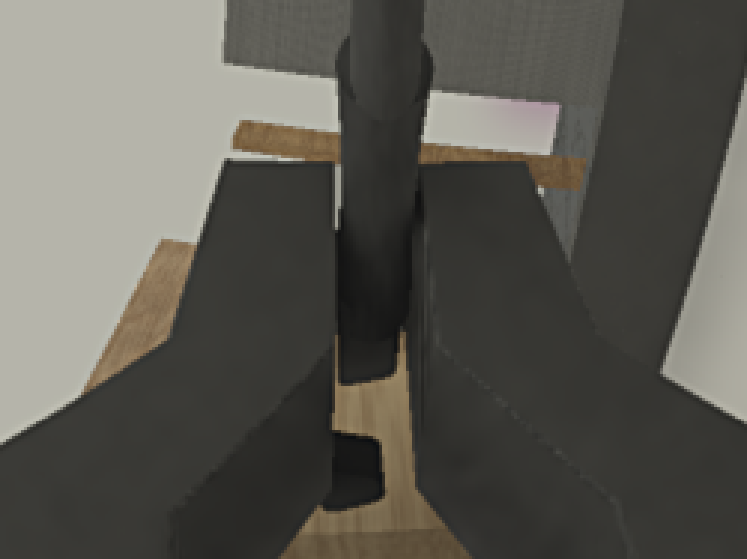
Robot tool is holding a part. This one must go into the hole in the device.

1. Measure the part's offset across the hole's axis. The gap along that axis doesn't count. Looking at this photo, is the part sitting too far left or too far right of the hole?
It's sitting too far right.
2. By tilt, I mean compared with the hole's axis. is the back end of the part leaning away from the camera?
no
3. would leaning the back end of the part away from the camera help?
yes
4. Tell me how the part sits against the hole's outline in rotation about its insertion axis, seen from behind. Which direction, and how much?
Clockwise, 3.6 degrees
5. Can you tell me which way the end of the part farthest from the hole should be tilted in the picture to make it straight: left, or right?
Left
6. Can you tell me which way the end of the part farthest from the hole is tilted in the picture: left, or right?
Right
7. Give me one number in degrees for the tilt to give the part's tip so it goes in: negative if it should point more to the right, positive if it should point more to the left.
-1.9°
